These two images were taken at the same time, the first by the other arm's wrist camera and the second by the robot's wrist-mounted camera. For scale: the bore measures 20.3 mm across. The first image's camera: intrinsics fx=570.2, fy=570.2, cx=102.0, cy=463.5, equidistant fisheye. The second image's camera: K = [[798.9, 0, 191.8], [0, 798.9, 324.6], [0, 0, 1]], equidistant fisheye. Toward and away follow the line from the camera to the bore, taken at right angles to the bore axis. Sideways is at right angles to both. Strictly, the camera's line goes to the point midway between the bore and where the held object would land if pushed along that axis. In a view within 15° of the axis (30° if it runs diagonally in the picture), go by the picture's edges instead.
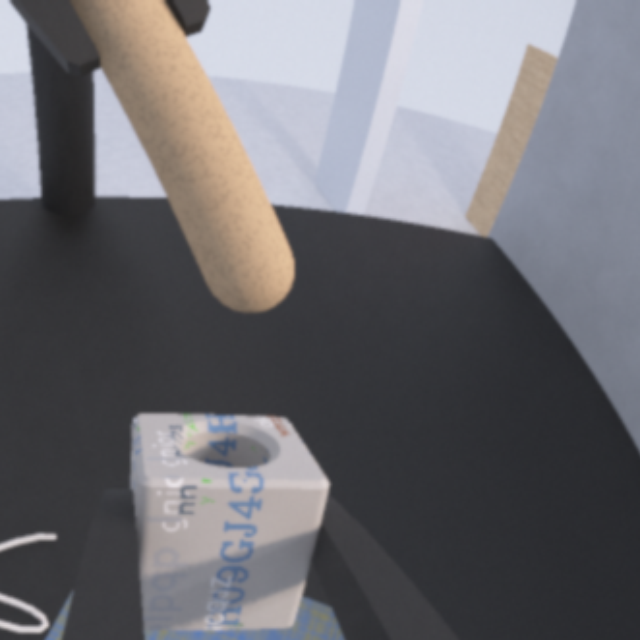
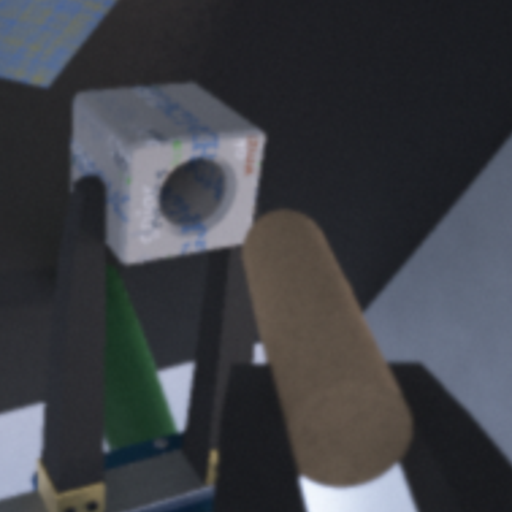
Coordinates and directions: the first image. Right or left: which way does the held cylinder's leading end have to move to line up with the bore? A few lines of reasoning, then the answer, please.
Leading end at (266,308), bore at (226,442)
Gap along the axis ≈ 29.8 mm
Pushed straight in, it lands at (251,437)
Its miss has a component of 23.8 px right
Scale that way ≈ 4.43 px/mm
Offset = 23.8 / 4.43 = 5.4 mm
=> left

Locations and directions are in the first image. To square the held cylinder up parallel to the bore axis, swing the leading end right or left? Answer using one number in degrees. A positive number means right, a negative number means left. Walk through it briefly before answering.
Leading end at (266,308)
50 mm back along its center line: (165,93)
If it were straight, that would be at (280,71)
The difference has a component of 115.3 px left
At about 4.99 px/mm, that's 115.3 / 4.99 = 23.1 mm
Its rear end leans asin(23.1 / 50) = 28° that way, so its leading end points right
=> -28

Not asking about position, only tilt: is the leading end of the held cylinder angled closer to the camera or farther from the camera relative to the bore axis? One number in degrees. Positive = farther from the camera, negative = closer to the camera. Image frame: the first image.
-3

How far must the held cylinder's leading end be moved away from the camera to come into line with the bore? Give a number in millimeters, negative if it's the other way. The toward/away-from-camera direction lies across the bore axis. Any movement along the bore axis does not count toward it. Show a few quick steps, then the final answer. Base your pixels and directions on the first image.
The first image: leading end at (266,308), bore at (226,442)
The second image: leading end at (279,237), bore at (196,196)
Let g be the gap along the axis, d the offset away from the first image's camera, and s the offset to the right in the first image
s ≈ 5.4 mm
In the first image it looks 28.8 mm out along the axis: 0.91 g + 0.42 d - 0.01 s = 28.8
In the second image it looks -6.4 mm across the axis (down is positive): -0.87 d - 0.5 s = -6.4
Solving: g = 29.7 mm, d = 4.3 mm
=> -4.3
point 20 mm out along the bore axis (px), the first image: (235,355)
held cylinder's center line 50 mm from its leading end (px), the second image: (314,335)
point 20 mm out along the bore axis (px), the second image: (234,232)
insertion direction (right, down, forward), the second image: [-0.45, -0.55, 0.70]
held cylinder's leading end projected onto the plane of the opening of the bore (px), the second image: (218,183)
